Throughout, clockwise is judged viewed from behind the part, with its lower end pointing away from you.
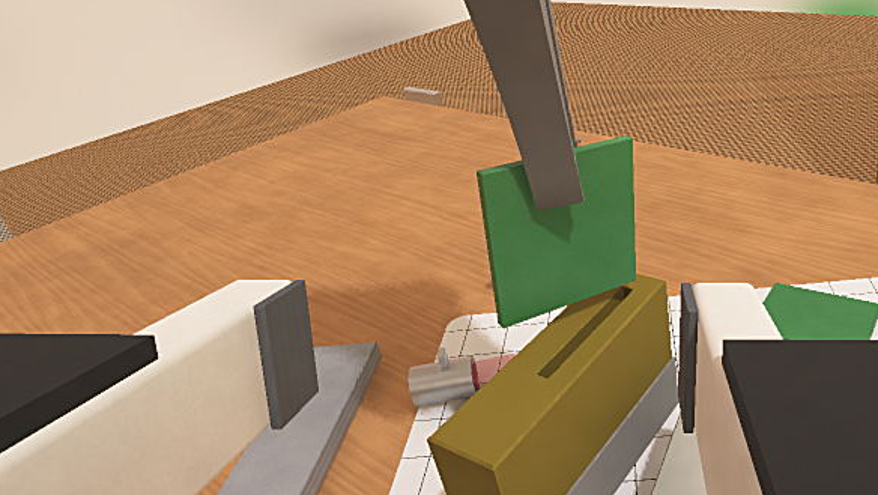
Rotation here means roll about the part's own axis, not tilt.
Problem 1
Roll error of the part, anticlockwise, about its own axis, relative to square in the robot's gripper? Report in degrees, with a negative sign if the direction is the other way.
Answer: 29.7
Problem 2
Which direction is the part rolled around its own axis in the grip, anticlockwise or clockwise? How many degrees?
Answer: anticlockwise, 29.7 deg
